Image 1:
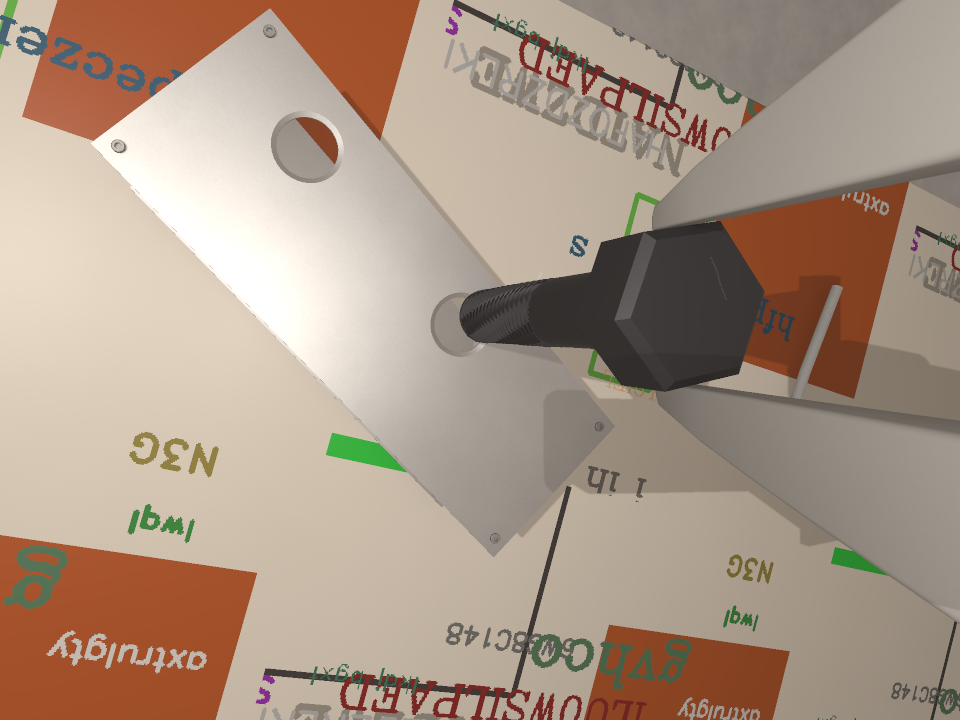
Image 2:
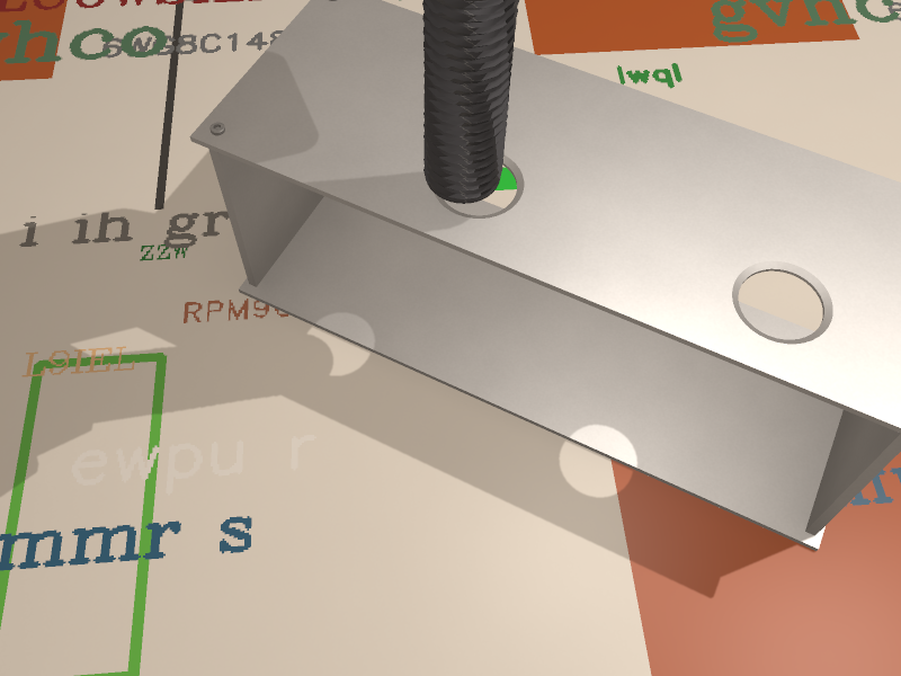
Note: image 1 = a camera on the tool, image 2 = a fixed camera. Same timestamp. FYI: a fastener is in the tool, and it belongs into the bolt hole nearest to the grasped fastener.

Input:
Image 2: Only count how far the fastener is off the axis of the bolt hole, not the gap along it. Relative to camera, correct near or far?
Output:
Far
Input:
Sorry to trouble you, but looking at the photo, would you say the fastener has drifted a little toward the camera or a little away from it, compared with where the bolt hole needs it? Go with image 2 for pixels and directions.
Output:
toward
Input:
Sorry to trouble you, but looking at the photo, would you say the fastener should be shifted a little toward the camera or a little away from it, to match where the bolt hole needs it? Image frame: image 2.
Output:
away
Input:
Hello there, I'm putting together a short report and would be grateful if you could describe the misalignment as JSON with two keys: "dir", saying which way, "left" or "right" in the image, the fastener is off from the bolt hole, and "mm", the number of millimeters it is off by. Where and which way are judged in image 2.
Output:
{"dir": "left", "mm": 4}
